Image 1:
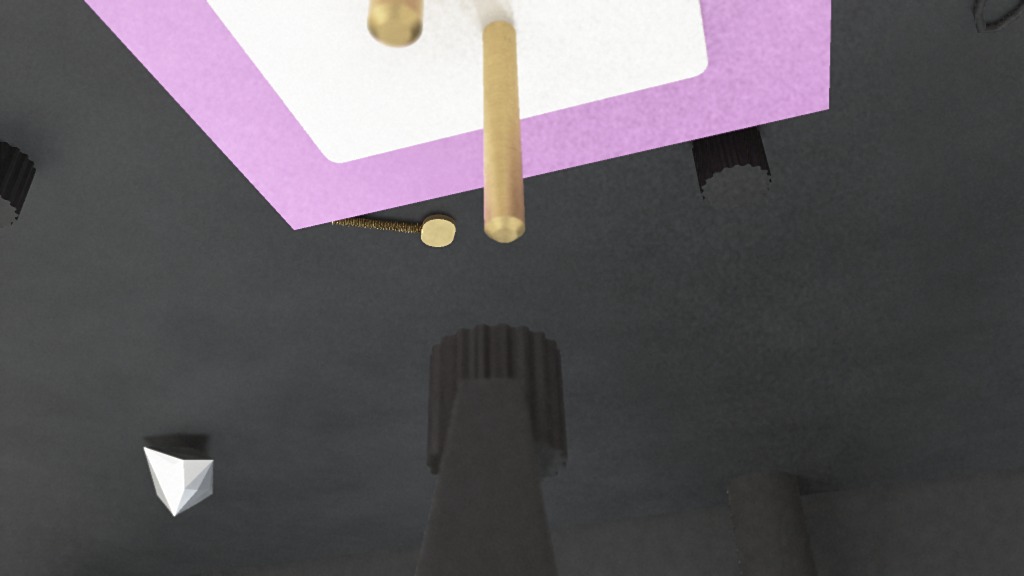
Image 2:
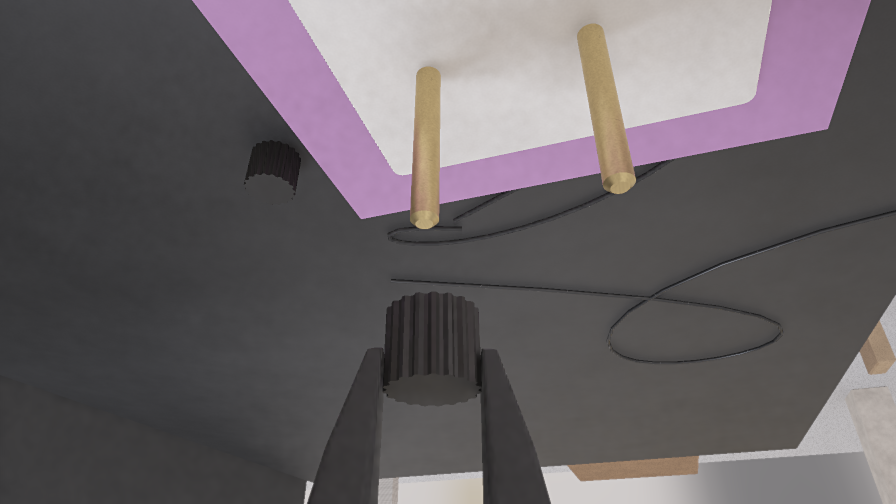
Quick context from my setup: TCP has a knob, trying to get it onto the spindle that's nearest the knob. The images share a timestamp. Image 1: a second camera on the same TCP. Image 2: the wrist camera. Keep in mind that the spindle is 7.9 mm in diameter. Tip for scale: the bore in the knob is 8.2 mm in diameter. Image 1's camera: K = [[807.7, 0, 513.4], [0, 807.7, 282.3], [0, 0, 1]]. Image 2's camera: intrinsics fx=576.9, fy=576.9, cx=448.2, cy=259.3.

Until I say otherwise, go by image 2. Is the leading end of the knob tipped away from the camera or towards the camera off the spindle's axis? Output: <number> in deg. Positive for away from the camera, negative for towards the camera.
0

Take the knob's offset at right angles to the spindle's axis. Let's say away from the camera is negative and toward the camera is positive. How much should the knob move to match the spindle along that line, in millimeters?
-2 mm

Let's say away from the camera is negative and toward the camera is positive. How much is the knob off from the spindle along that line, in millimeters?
+2 mm
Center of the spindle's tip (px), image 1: (505, 235)
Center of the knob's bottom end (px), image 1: (495, 356)
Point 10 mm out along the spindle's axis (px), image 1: (506, 279)
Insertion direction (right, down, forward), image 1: [-0.03, -0.84, 0.55]
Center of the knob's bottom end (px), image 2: (432, 313)
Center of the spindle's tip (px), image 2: (424, 224)
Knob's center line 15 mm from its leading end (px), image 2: (432, 373)
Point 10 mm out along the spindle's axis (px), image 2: (423, 256)
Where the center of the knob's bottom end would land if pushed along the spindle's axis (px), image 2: (434, 219)
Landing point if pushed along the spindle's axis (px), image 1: (492, 227)

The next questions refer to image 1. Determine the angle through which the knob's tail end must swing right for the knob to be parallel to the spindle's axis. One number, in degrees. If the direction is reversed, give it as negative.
0
